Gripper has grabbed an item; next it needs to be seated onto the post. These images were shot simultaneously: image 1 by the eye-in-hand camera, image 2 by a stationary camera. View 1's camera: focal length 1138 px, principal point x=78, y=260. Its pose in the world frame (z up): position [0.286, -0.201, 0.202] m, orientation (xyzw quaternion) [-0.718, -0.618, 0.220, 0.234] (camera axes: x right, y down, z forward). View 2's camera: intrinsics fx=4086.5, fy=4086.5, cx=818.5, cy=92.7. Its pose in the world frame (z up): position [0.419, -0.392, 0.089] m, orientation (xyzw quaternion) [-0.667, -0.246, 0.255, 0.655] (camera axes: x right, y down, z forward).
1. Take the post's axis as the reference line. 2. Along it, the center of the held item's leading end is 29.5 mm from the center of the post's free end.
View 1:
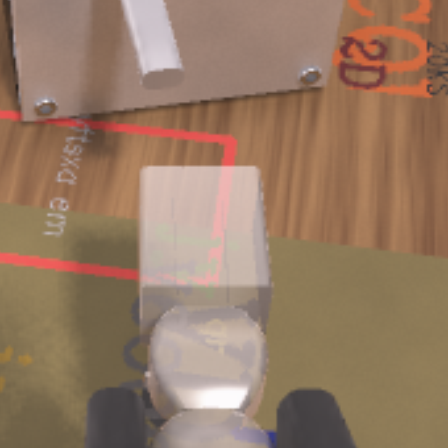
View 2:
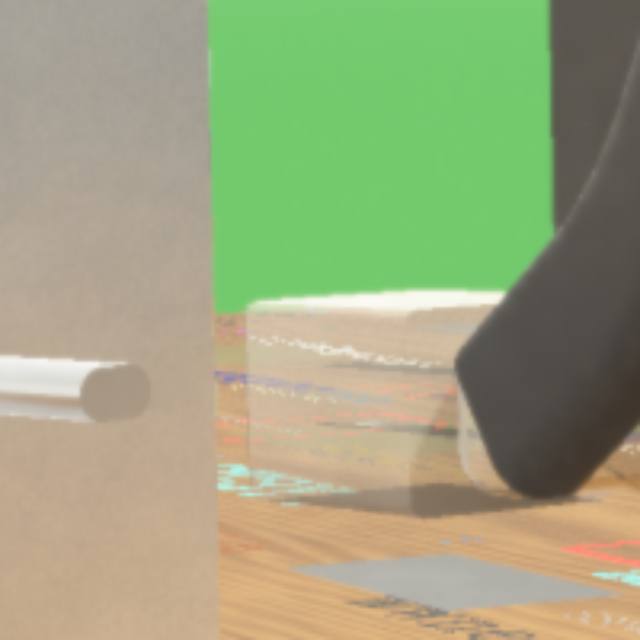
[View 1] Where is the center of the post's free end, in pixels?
x=163, y=79
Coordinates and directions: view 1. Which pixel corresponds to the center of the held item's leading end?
x=197, y=198
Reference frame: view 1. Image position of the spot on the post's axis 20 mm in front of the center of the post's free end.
x=185, y=161
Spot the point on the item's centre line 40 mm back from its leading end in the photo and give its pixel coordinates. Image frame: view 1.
x=209, y=414
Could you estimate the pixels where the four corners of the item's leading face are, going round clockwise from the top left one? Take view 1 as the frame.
x=139, y=165, x=261, y=165, x=251, y=230, x=138, y=230
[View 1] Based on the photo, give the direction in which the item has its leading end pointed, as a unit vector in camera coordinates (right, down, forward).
[0.02, -0.79, 0.62]
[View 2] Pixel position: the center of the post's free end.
x=115, y=393
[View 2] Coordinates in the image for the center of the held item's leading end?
x=345, y=393
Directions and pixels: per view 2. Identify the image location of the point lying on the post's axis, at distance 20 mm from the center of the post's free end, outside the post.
x=268, y=403
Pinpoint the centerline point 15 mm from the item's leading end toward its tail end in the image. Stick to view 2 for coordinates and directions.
x=449, y=401
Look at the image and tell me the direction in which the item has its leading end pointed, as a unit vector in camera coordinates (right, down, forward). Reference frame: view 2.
[-0.63, 0.02, 0.78]
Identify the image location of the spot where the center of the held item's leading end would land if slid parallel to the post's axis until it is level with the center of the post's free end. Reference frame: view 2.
x=115, y=378
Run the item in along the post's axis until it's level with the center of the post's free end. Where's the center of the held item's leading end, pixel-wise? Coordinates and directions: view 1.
x=163, y=73
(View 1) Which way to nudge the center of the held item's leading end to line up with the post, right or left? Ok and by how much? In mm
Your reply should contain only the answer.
Left, 0.3 mm
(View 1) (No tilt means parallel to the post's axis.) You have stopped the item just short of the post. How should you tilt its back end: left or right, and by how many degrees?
Right, 9°
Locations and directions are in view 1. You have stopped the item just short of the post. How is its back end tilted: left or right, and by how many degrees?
Left, 9°
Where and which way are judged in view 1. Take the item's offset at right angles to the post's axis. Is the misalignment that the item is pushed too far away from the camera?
No
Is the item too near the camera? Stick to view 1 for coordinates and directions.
Yes
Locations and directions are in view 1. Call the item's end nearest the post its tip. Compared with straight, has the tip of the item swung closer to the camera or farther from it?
farther
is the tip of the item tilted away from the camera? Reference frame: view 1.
yes
